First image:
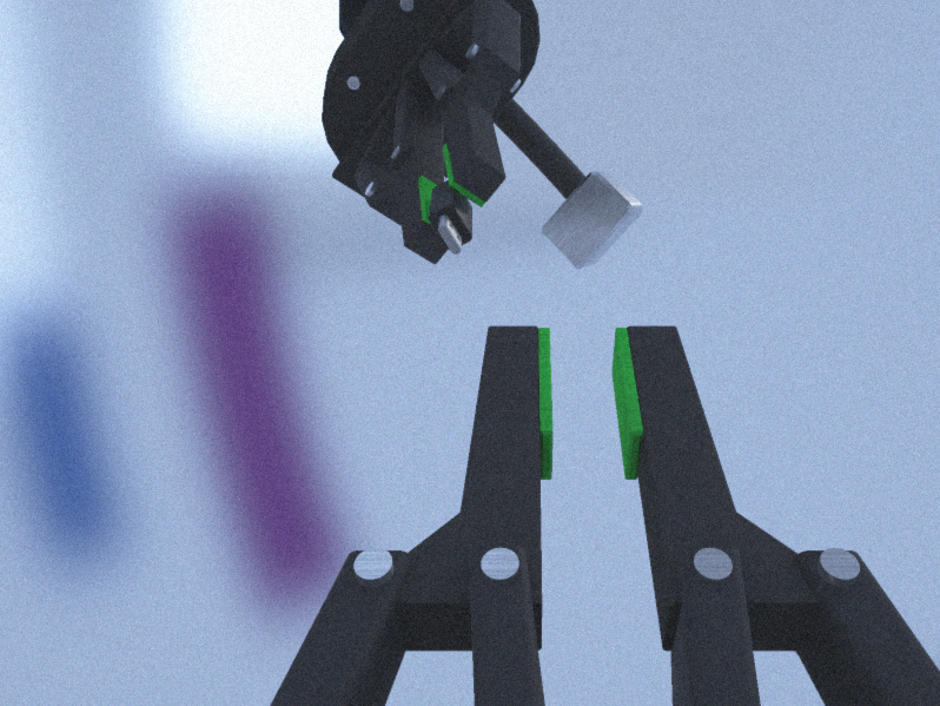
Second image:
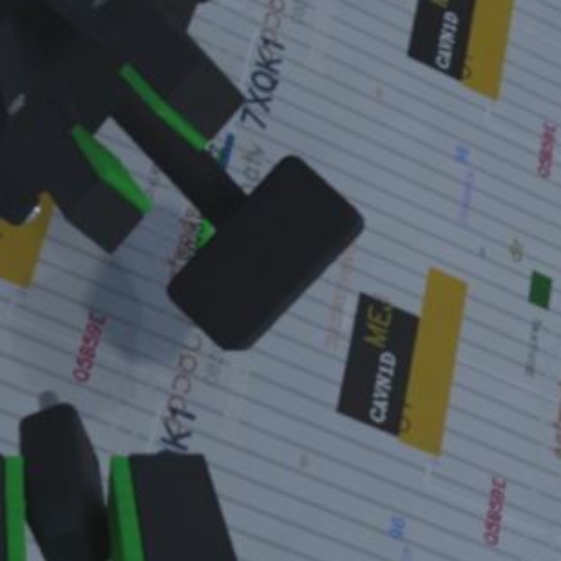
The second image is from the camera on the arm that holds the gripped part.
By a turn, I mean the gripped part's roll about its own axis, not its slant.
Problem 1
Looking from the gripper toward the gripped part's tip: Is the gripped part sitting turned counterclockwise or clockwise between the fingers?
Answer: Counterclockwise
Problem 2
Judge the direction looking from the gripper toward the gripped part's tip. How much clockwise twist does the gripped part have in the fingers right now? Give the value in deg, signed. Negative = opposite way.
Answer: -23
